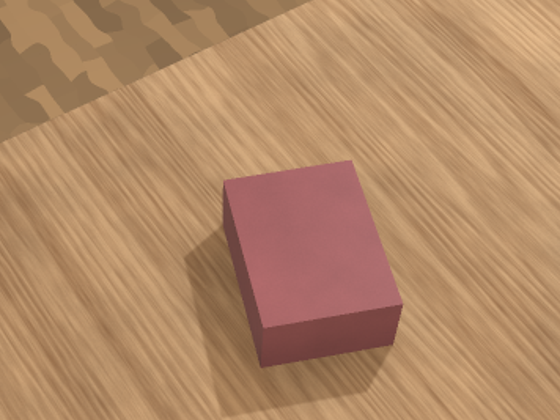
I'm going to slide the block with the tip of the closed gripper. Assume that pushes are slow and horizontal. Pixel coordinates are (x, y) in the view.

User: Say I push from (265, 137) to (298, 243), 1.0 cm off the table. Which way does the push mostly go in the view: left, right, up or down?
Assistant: down

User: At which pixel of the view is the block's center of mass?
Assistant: (307, 261)

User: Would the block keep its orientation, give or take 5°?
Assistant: Yes
